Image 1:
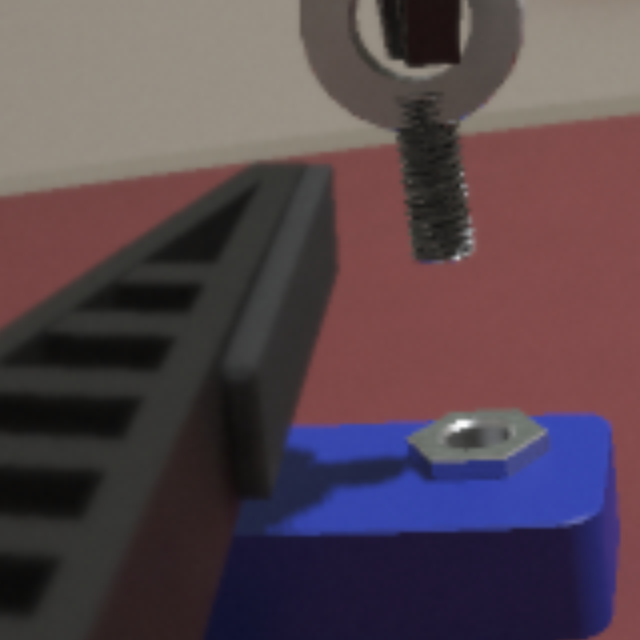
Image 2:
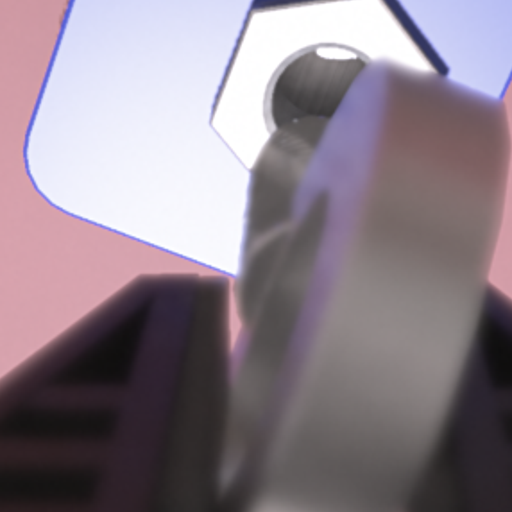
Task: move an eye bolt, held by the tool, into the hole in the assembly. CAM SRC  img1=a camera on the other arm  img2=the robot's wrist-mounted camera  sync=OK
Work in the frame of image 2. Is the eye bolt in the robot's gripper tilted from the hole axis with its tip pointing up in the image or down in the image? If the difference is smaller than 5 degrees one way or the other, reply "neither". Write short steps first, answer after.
Tip at [315, 179]
30 mm back along its center line: [317, 328]
If it were straight, that would be at [315, 336]
The difference has a component of 7.6 px up in the image
At about 16.58 px/mm, that's 7.6 / 16.58 = 0.5 mm
Its rear end leans asin(0.5 / 30) = 1° that way, so its tip points down in the image
So: neither
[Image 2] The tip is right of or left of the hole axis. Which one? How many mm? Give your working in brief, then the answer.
Tip at [315, 179], hole at [328, 108]
Gap along the axis ≈ 29.9 mm
Pushed straight in, it lands at [315, 86]
Its miss has a component of 13.0 px left
Scale that way ≈ 10.72 px/mm
Offset = 13.0 / 10.72 = 1.2 mm
So: 1.2 mm left
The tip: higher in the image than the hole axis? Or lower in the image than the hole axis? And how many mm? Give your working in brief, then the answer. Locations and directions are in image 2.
Tip at [315, 179], hole at [328, 108]
Gap along the axis ≈ 29.9 mm
Pushed straight in, it lands at [315, 86]
Its miss has a component of 21.9 px up in the image
Scale that way ≈ 10.58 px/mm
Offset = 21.9 / 10.58 = 2.1 mm
So: 2.1 mm higher
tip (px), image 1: [443, 255]
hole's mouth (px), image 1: [476, 433]
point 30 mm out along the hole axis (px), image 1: [454, 250]
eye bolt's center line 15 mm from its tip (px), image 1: [430, 157]
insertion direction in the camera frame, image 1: [0.10, 0.96, 0.25]
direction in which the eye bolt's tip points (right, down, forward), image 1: [0.12, 0.96, 0.25]
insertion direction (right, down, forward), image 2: [0.02, -0.40, 0.92]
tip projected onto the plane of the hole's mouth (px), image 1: [465, 438]
